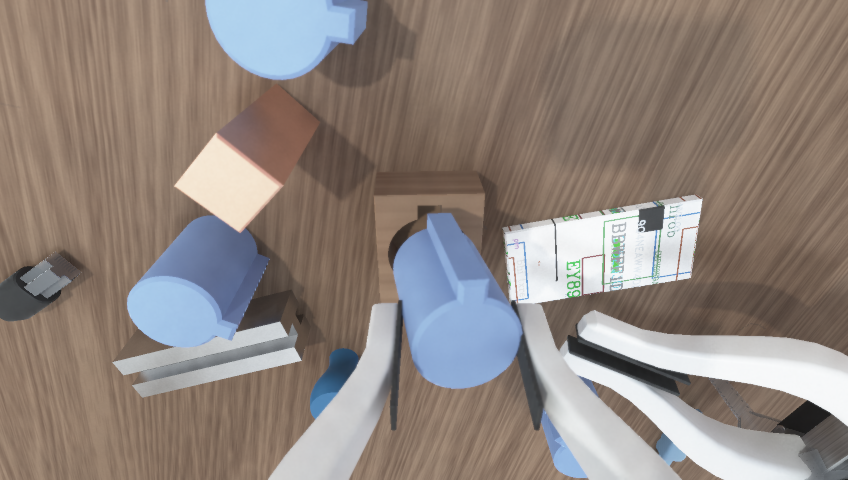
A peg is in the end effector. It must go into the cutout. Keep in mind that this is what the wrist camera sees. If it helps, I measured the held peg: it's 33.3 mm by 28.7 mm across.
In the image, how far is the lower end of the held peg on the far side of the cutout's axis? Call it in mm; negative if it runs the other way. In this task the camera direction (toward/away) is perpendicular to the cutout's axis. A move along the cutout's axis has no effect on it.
-2.3

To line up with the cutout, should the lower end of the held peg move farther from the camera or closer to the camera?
farther

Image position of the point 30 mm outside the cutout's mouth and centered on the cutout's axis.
x=434, y=306

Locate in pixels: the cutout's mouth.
x=429, y=254

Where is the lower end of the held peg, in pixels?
x=435, y=264

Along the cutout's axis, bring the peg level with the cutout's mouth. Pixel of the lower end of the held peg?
x=433, y=248

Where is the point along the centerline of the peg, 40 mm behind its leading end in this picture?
x=465, y=338

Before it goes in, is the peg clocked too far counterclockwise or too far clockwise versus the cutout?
clockwise

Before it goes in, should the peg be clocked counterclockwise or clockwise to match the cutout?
counterclockwise

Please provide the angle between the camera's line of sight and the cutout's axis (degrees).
31°

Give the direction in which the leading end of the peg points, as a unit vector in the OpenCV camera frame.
[-0.17, -0.44, 0.88]

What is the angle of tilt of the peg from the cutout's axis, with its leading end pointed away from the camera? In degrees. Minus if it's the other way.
3

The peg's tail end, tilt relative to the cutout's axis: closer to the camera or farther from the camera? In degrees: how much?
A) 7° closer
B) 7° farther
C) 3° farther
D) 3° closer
D

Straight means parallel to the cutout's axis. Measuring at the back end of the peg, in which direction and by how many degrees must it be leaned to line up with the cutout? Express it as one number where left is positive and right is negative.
+8°

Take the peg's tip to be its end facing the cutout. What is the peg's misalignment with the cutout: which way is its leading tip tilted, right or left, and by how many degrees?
Left, 8 degrees
